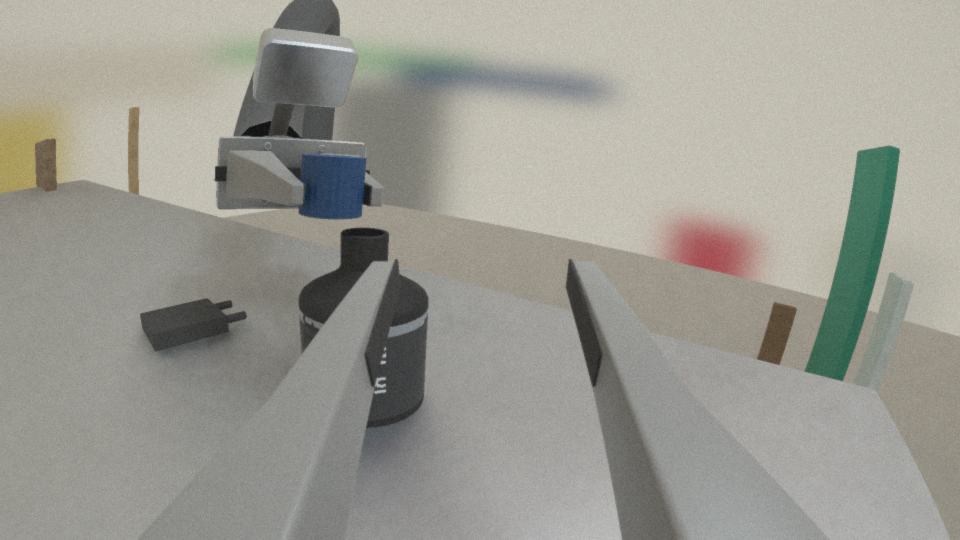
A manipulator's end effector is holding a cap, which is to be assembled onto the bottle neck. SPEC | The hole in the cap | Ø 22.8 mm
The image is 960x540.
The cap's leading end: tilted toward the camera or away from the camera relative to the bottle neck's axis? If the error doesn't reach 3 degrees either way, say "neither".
neither
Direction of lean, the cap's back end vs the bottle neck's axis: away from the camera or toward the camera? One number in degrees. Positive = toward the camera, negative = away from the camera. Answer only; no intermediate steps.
-1
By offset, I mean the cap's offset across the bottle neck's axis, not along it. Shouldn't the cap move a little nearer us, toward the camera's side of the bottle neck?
No
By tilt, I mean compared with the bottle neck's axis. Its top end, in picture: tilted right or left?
right
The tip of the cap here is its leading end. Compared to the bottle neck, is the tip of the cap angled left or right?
Left.
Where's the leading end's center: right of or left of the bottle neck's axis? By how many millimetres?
left, 15 mm
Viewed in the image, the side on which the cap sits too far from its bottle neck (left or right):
Left
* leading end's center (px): [330, 214]
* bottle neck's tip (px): [364, 232]
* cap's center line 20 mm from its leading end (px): [333, 165]
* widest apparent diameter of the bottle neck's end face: 46 px
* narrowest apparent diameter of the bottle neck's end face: 10 px
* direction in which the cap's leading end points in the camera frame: [-0.13, 0.95, 0.27]
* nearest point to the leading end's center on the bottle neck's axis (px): [365, 213]
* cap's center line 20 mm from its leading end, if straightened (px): [331, 165]
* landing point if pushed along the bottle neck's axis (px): [329, 233]
